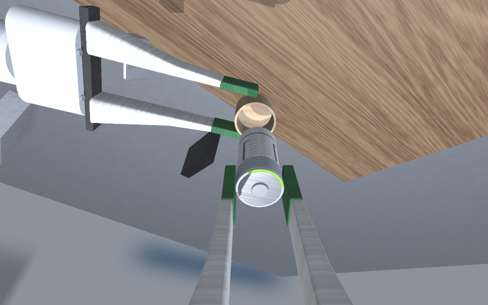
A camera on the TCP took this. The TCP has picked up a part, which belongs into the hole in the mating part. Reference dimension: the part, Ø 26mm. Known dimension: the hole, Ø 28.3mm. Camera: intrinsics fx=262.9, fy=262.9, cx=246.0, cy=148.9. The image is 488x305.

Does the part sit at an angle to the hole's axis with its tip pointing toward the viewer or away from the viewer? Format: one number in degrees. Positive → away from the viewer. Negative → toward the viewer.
-1

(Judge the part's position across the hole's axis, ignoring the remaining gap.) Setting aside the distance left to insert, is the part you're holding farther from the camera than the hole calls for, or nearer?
Farther

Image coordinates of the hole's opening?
[255, 122]

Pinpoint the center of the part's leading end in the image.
[257, 143]

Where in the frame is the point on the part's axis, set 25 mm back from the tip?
[258, 163]

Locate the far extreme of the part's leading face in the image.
[258, 158]

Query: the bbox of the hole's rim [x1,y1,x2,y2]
[236, 104, 273, 138]

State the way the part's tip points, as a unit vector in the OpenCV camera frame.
[0.01, -0.51, 0.86]

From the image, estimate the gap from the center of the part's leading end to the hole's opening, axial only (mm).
23 mm

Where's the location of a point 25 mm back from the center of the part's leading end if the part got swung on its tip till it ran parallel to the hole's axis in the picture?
[258, 162]

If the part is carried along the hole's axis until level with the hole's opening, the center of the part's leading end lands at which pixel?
[256, 129]
